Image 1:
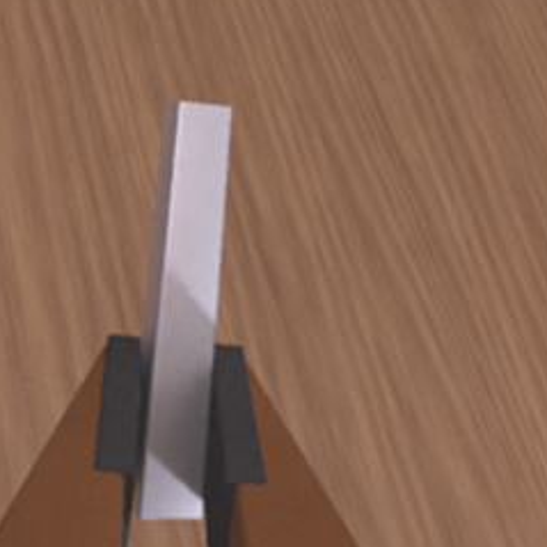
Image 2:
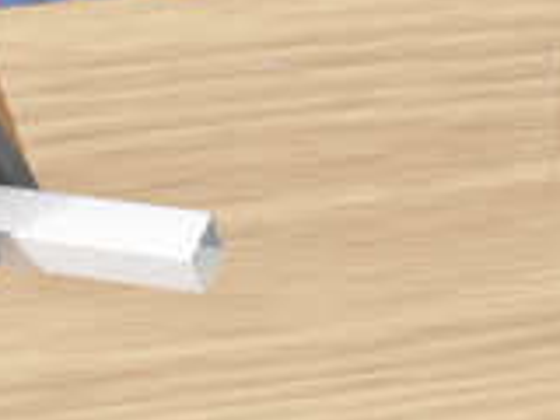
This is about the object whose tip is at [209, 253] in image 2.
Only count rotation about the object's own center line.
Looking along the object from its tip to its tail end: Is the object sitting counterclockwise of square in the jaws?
yes
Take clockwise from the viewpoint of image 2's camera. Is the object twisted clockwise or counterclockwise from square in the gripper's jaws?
counterclockwise
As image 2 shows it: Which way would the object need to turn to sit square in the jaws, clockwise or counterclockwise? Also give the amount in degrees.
11.8° clockwise
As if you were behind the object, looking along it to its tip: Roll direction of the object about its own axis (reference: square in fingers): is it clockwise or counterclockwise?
clockwise
